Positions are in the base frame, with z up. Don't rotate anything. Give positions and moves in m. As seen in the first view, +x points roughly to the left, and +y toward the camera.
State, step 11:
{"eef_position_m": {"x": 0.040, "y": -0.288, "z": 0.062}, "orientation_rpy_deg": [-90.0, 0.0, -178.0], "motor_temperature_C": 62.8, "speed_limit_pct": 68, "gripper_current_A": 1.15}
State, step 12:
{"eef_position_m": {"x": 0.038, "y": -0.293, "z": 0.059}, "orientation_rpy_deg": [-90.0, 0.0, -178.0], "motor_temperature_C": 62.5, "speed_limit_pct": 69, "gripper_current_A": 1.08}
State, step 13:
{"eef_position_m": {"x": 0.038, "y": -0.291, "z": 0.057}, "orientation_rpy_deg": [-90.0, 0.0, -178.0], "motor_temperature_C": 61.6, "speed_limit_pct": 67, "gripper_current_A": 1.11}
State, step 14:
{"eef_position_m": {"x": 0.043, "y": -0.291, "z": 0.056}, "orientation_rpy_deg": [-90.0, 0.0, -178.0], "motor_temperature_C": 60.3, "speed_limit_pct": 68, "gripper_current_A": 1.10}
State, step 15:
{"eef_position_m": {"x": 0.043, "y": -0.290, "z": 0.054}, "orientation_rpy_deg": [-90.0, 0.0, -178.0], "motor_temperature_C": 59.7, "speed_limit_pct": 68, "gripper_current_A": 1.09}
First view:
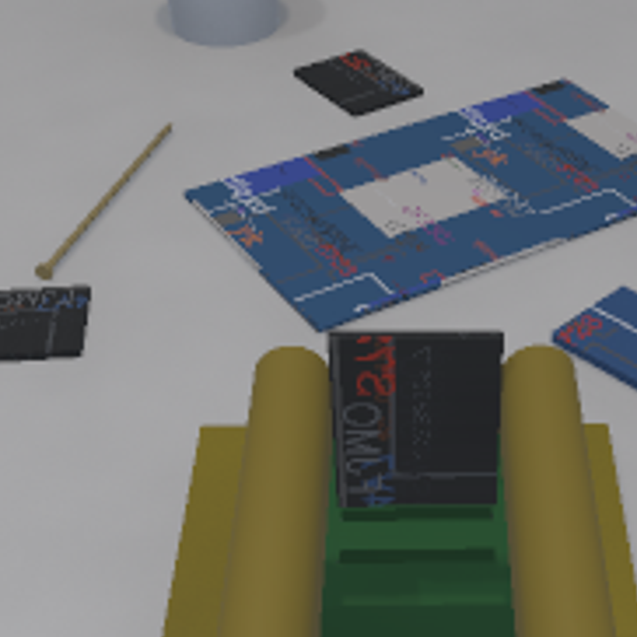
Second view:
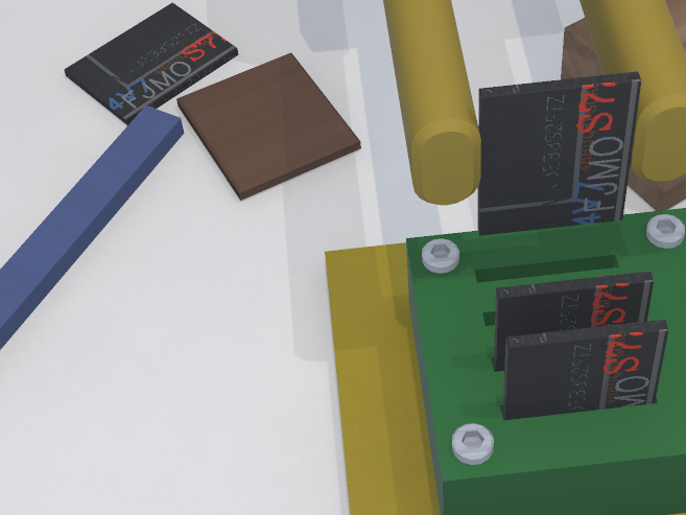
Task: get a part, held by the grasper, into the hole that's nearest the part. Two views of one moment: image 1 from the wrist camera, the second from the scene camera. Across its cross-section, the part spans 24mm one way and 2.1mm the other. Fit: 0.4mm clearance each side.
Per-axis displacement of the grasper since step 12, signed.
{"x": 0.005, "y": 0.003, "z": -0.005}
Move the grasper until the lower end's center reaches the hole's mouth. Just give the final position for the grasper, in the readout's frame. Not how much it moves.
{"x": 0.043, "y": -0.290, "z": 0.042}
